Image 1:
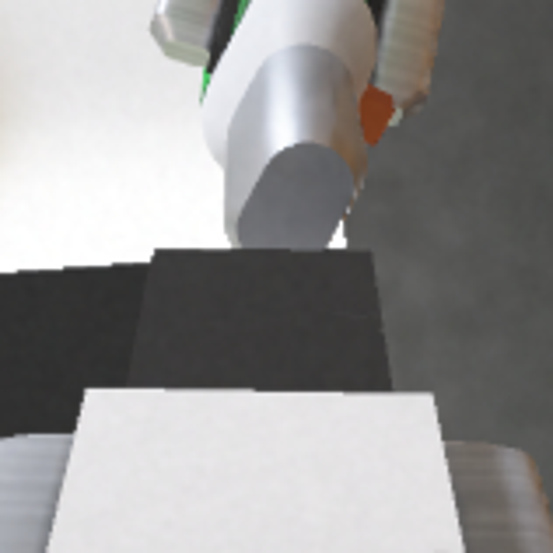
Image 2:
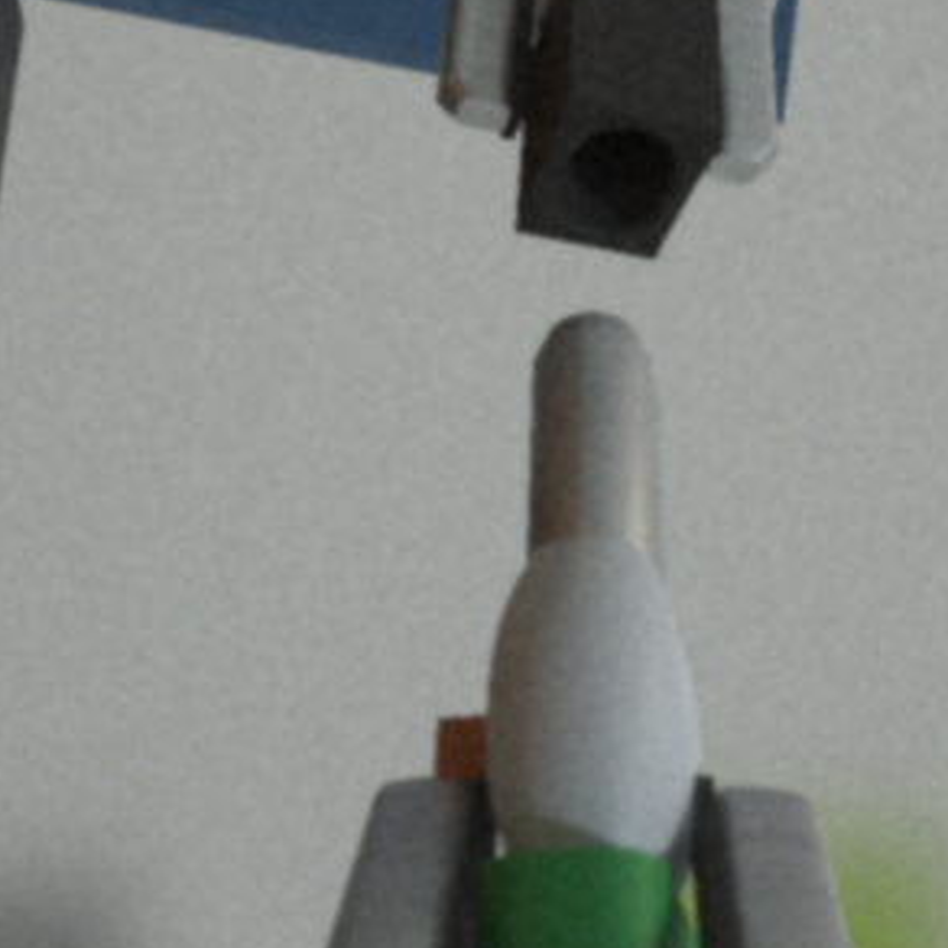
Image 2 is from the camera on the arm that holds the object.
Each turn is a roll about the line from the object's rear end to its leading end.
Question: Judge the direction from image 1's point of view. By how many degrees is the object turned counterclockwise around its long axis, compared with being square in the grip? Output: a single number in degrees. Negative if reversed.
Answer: -10
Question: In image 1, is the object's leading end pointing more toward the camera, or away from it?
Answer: Toward
